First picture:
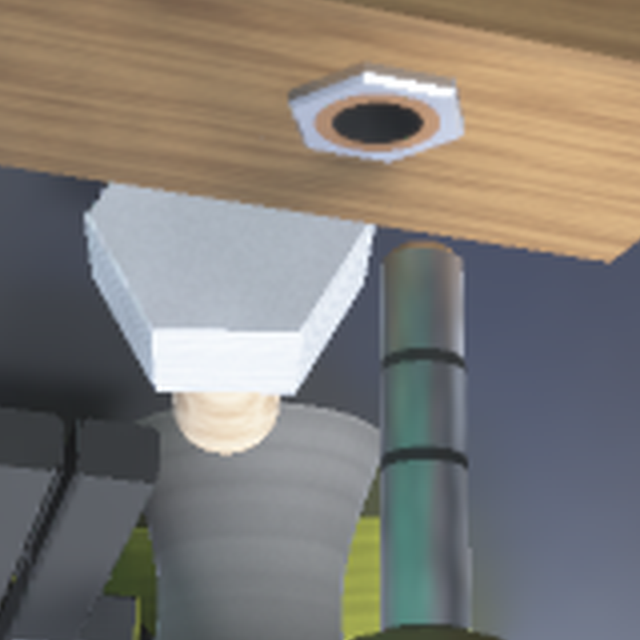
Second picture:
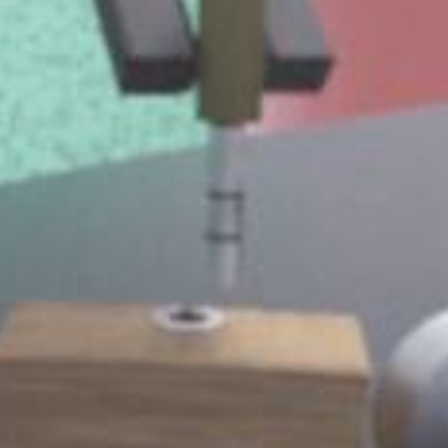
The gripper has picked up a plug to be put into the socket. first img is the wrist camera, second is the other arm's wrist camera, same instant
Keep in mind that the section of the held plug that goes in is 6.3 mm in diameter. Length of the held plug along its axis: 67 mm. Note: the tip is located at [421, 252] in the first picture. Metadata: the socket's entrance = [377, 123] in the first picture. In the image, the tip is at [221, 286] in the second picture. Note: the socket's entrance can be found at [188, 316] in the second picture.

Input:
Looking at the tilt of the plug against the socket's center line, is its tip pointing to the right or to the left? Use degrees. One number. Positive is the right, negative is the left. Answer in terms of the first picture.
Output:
+1
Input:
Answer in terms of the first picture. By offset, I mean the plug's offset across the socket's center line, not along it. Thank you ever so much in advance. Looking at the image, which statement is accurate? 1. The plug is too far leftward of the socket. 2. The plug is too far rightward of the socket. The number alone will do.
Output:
2
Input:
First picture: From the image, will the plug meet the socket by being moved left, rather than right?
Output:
Yes
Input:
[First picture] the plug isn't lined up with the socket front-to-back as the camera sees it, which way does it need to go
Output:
forward, toward the camera
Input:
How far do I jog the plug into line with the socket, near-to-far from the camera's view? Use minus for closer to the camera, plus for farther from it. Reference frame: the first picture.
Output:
-7 mm
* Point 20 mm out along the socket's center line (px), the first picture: [379, 373]
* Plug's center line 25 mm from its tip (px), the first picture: [425, 575]
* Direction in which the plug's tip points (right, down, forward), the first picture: [0.00, -0.88, 0.47]
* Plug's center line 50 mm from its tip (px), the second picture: [231, 5]
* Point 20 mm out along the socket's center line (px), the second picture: [192, 210]
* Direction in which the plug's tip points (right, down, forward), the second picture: [-0.03, 0.91, 0.42]
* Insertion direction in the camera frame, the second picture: [-0.04, 0.91, 0.41]
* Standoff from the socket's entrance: 0.008 m
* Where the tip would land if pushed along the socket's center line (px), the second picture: [220, 326]
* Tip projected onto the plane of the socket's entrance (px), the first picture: [419, 165]
